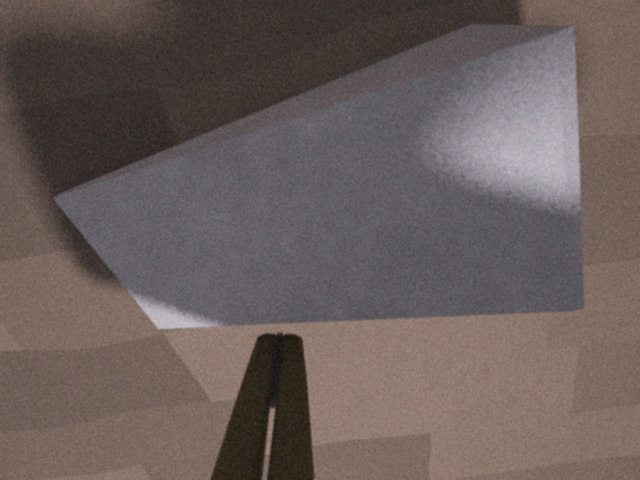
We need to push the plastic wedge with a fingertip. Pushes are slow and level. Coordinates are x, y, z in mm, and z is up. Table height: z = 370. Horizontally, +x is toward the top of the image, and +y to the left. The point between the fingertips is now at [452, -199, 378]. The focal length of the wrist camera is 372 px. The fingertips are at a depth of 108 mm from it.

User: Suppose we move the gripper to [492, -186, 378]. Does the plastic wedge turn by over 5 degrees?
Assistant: Yes

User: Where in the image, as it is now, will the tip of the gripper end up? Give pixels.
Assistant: [216, 213]

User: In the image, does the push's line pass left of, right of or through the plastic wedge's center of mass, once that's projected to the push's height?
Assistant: Left of it
